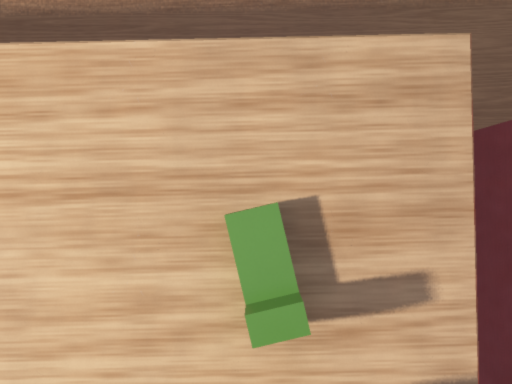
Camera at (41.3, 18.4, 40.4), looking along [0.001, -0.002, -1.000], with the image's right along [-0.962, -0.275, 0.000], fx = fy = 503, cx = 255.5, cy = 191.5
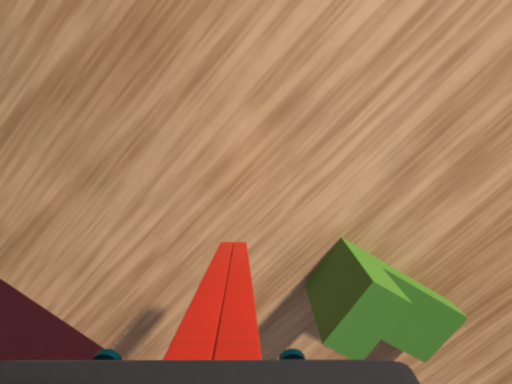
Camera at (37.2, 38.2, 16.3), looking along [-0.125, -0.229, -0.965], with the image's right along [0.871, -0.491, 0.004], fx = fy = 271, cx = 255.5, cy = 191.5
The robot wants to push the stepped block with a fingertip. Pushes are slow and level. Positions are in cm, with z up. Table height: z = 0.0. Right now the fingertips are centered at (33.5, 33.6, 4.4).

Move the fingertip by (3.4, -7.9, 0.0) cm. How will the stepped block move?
It slides, and turns counterclockwise by about 10° (seen from above).
